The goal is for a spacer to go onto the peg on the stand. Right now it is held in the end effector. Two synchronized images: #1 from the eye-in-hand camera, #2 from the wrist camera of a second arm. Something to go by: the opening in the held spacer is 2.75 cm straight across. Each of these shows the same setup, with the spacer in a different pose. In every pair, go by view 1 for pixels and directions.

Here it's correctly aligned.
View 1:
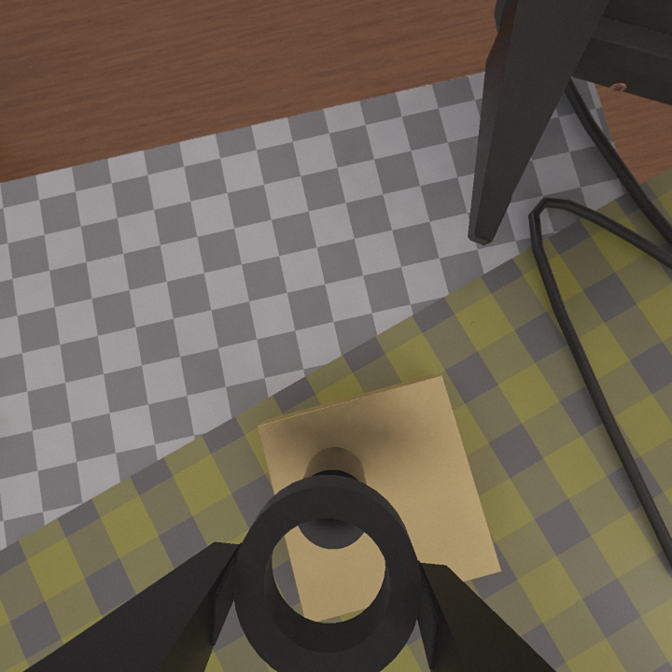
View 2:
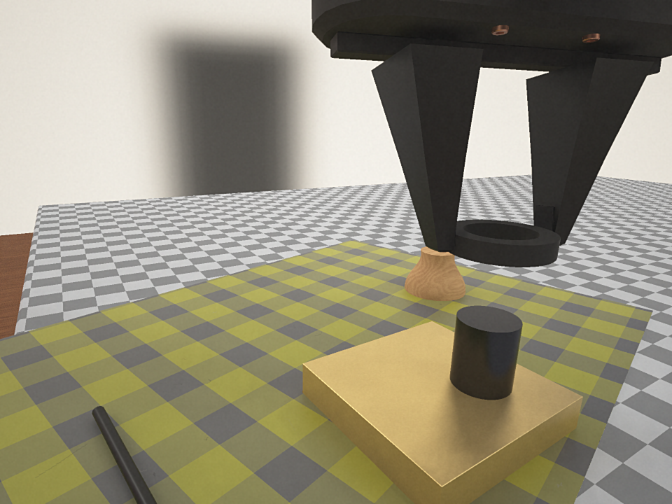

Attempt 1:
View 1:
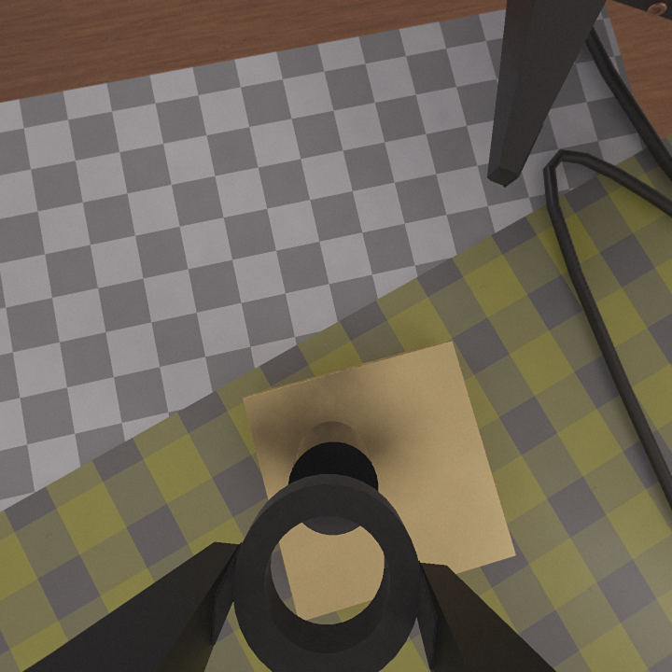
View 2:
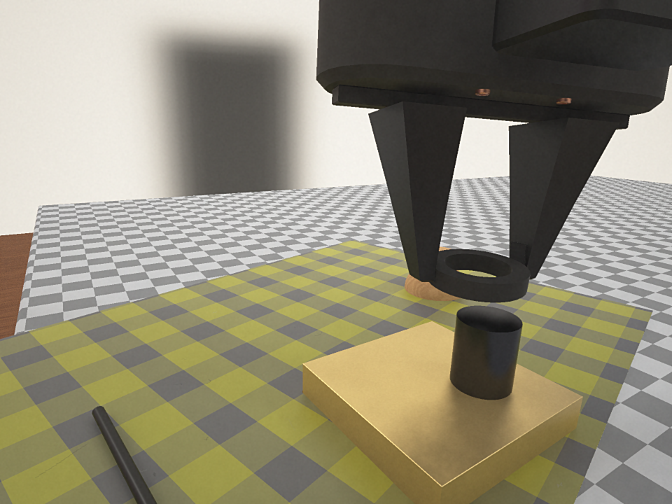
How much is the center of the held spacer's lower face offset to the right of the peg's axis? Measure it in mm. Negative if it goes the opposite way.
-2
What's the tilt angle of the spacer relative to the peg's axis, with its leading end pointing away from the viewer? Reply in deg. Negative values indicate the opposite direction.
3

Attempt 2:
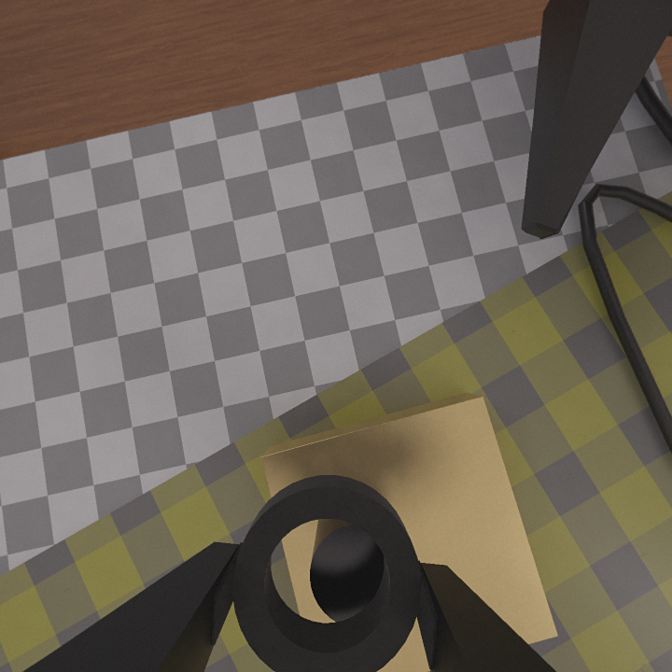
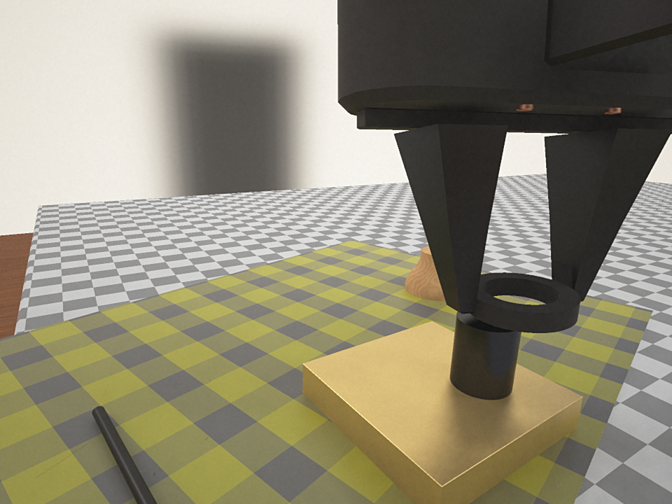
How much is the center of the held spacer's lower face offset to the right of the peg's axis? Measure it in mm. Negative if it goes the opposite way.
-8
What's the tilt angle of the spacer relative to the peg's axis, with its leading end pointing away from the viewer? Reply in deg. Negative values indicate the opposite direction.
0
